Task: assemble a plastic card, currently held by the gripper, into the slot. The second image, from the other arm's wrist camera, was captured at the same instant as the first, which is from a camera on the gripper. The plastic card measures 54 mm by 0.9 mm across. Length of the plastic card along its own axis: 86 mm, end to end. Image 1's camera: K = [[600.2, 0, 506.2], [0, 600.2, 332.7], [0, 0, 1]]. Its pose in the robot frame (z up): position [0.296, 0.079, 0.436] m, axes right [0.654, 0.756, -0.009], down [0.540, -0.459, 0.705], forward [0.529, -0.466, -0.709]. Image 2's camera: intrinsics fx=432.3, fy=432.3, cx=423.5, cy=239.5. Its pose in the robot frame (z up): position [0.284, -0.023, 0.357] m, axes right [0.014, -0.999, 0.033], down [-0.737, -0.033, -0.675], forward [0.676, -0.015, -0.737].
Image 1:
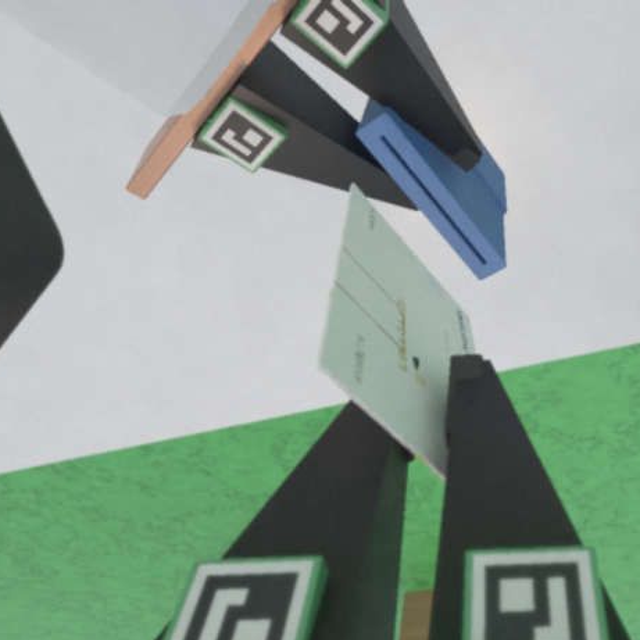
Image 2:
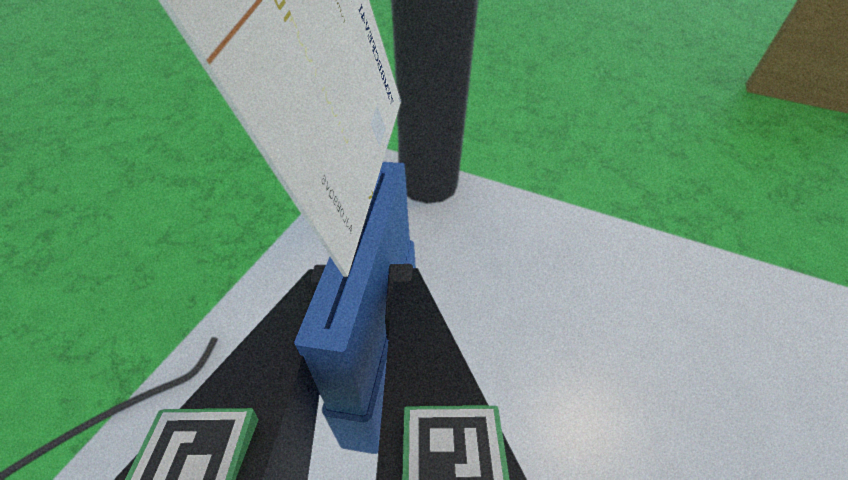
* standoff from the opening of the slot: 21.5 mm
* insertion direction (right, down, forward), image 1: [-0.03, -0.68, 0.74]
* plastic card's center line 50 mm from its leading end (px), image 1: [420, 349]
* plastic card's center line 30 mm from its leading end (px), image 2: [321, 45]
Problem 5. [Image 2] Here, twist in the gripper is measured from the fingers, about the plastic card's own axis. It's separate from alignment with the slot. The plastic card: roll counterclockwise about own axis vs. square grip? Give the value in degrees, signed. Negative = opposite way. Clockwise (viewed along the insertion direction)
31
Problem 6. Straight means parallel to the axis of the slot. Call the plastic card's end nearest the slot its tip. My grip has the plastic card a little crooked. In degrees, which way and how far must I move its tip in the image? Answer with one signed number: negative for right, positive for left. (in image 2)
12°
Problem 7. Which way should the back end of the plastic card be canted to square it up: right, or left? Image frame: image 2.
It should be canted right.
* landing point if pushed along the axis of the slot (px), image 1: [420, 216]
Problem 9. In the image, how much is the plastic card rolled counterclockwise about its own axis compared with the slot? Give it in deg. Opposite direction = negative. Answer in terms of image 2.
0
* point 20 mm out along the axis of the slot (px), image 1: [434, 241]
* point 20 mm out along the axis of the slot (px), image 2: [347, 177]
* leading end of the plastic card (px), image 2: [377, 174]
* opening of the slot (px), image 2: [359, 237]
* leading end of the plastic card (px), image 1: [414, 255]
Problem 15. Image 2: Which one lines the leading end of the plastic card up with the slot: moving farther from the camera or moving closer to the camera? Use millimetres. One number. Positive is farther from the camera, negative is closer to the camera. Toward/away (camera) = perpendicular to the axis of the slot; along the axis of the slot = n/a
2.6
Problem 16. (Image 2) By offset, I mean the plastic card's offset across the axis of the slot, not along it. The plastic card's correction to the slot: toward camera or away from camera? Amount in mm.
Away from camera, 2.6 mm.
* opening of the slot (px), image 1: [438, 206]
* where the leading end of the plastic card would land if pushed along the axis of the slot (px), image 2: [386, 240]
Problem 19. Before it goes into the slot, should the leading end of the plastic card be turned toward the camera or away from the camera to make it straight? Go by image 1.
toward
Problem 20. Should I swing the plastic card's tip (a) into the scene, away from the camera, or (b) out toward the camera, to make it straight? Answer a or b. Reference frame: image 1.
b
